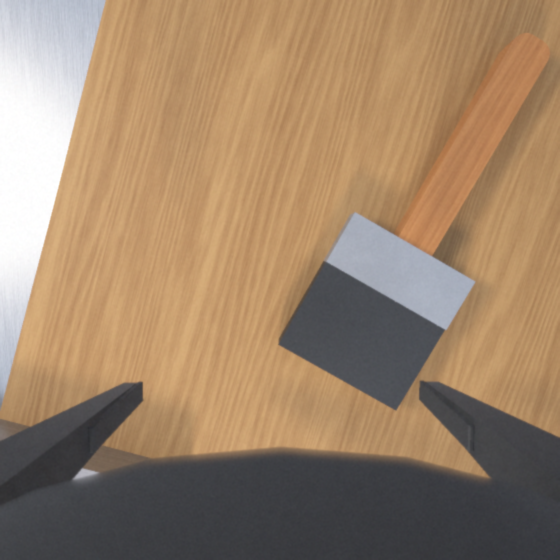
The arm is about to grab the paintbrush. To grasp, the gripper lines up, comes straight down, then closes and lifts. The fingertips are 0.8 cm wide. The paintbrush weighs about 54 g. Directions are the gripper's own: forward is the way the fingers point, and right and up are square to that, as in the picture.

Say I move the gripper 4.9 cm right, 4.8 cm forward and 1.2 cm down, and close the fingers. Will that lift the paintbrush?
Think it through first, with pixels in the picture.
Open fingertips: (276, 380) and (482, 379)
Their height above the table: 0.2 cm
Way in: clear.
The fingers overlap it by 1.0 cm from their tips.
They meet a corner or a slope.
That's too steep for friction to hold.
Answer: No.

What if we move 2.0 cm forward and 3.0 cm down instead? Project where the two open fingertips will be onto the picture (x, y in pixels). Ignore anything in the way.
(161, 442) and (401, 441)

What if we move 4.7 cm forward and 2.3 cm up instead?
(175, 312) and (385, 311)
